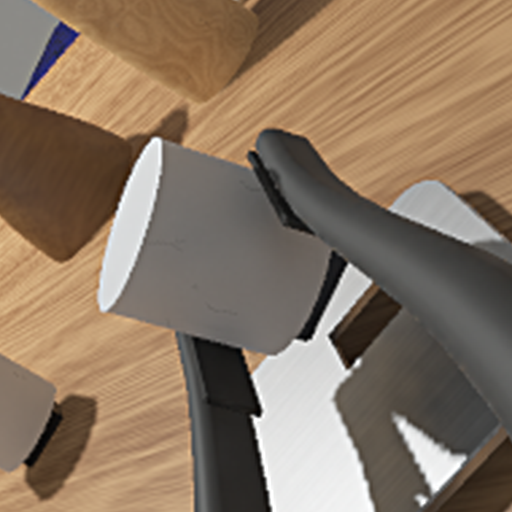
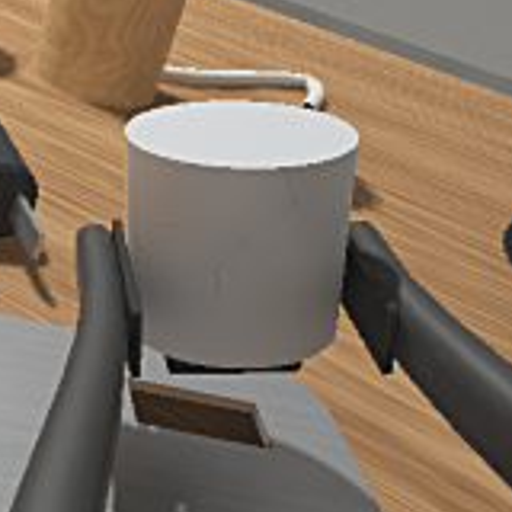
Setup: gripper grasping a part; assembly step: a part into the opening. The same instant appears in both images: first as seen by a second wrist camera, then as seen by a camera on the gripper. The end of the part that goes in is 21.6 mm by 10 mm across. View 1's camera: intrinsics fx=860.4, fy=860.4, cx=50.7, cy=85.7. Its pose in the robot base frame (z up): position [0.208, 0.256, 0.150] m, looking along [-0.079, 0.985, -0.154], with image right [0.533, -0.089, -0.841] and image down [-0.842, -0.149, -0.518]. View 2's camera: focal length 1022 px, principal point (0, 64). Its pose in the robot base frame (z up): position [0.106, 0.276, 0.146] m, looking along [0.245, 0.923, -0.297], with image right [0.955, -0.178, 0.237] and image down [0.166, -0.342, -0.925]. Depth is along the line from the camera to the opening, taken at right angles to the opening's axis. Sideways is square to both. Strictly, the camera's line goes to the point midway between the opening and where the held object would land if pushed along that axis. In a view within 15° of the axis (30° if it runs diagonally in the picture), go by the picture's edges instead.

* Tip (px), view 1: (325, 282)
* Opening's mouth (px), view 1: (374, 308)
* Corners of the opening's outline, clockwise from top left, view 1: (401, 247), (427, 279), (347, 372), (327, 335)
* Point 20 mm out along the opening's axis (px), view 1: (294, 259)
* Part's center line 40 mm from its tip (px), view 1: (130, 224)
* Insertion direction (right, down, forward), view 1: [0.84, 0.52, 0.15]
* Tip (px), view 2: (227, 356)
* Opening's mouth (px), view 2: (198, 412)
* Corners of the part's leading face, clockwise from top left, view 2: (161, 341), (282, 339), (297, 372), (170, 374)
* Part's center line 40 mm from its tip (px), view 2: (240, 133)
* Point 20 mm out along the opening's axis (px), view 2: (233, 314)
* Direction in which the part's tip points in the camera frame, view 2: [0.02, 0.95, 0.31]
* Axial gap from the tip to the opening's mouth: 13.8 mm
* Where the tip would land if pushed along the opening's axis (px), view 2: (203, 424)
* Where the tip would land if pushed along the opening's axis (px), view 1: (381, 316)
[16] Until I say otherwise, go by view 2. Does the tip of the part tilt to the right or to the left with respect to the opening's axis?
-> Right
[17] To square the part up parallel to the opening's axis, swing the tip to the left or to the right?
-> Left
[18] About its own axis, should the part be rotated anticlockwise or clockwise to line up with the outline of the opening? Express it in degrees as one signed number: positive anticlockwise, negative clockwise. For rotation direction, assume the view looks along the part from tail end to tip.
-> 1
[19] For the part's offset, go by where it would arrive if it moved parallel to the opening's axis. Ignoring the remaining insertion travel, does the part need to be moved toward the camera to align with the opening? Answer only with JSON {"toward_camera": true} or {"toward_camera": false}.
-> {"toward_camera": false}
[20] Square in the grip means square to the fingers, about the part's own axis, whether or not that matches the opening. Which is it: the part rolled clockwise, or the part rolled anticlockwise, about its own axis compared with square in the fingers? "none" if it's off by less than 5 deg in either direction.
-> none
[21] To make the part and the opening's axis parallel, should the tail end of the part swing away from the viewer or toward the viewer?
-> Away
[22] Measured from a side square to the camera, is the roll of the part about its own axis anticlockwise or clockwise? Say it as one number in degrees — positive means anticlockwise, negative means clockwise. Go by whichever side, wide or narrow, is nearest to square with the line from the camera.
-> 13
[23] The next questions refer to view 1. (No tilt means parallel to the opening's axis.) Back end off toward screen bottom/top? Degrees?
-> Toward screen bottom, 14°
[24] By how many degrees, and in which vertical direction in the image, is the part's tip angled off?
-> 14° up
